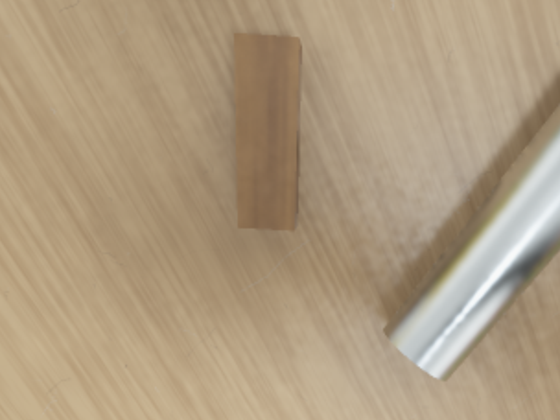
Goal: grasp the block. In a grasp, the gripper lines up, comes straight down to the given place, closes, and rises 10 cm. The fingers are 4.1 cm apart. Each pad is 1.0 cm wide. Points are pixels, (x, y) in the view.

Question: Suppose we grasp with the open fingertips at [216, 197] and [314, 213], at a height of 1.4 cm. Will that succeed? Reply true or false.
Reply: true
